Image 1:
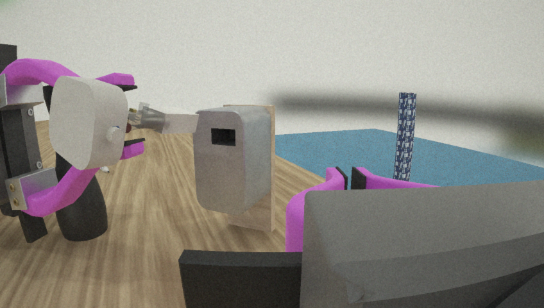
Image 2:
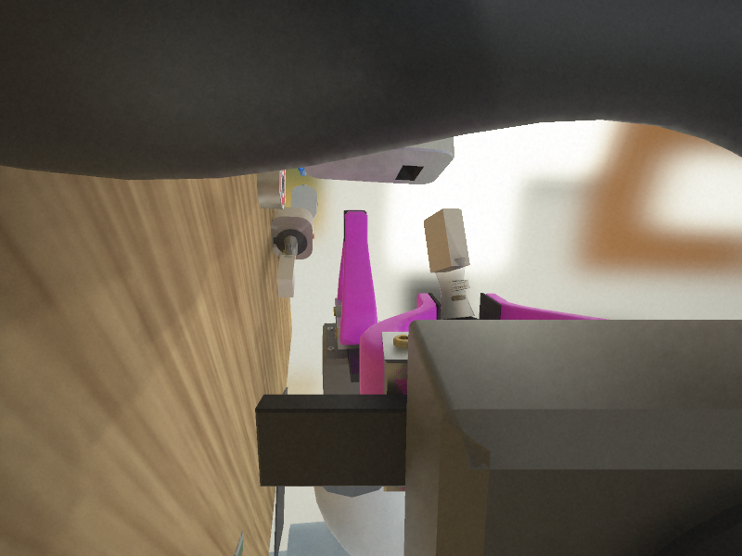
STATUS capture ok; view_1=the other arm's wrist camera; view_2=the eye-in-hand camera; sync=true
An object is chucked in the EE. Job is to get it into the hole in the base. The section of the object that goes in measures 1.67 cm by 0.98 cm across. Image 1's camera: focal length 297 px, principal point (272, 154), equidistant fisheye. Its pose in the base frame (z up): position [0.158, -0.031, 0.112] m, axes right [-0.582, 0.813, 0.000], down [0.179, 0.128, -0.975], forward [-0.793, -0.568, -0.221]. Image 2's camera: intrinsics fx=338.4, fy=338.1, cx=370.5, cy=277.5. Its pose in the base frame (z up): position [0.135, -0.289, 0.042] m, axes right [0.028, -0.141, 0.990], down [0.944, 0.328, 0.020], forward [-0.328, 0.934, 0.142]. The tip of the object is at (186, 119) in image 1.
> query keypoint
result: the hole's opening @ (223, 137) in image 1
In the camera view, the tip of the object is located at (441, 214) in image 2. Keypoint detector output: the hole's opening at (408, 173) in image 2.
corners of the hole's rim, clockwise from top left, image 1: (211, 128), (235, 129), (235, 146), (211, 144)
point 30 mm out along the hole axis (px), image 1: (192, 146)
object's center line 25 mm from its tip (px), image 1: (152, 119)
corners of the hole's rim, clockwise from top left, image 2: (402, 165), (424, 166), (414, 180), (395, 179)
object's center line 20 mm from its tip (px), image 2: (447, 257)
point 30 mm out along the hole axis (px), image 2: (409, 234)
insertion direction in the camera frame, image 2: [0.00, -0.99, 0.10]
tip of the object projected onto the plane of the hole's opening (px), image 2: (440, 166)
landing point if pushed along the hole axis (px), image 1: (209, 115)
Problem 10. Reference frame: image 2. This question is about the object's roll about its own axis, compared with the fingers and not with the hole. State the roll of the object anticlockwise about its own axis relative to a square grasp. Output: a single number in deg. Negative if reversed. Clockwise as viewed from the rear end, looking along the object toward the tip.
-21.6
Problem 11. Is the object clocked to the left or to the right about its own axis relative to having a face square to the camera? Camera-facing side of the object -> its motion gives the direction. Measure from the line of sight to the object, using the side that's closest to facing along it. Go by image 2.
right
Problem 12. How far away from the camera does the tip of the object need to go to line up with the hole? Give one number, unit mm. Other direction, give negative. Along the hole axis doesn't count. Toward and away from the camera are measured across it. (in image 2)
5.0
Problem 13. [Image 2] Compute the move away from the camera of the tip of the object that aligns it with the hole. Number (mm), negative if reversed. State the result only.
5.0
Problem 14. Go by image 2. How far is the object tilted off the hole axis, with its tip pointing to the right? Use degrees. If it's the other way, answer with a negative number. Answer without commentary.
-7.0
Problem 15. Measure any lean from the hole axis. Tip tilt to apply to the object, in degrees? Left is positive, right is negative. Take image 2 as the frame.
-7.0°
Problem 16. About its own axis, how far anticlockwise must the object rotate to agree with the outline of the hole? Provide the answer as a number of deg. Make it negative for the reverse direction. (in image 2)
13.4
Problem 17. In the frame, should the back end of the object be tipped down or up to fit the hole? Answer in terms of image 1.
down
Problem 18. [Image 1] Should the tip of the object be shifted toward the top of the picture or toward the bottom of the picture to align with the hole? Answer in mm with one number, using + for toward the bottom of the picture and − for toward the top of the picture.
14.4
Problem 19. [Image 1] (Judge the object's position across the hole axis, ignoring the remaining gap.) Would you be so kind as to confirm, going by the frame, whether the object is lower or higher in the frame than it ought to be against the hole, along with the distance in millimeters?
Higher, 14.4 mm
